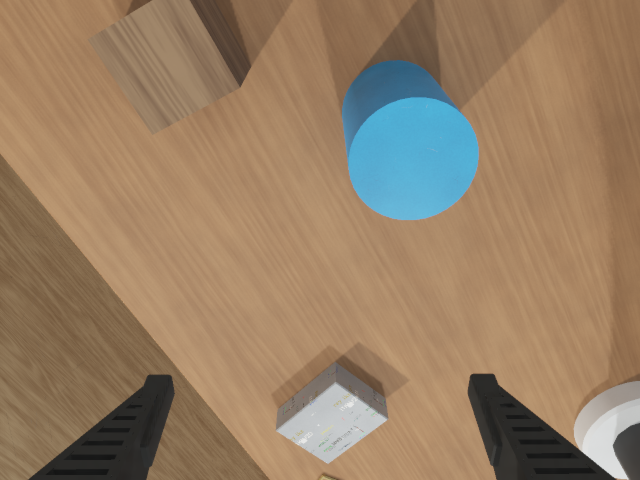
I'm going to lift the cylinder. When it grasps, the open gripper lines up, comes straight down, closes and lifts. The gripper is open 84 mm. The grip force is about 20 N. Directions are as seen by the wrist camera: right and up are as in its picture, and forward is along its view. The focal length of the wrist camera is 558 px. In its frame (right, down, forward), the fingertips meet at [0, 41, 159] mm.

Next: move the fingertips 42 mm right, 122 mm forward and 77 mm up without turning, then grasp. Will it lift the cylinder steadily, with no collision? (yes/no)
yes

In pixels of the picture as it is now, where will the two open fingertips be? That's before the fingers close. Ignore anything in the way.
[321, 169] and [487, 168]

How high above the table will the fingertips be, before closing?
59 mm

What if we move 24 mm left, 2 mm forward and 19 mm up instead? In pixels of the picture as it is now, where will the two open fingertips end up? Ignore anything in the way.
[90, 317] and [382, 316]

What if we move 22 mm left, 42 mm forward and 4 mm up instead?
[144, 343] and [377, 342]
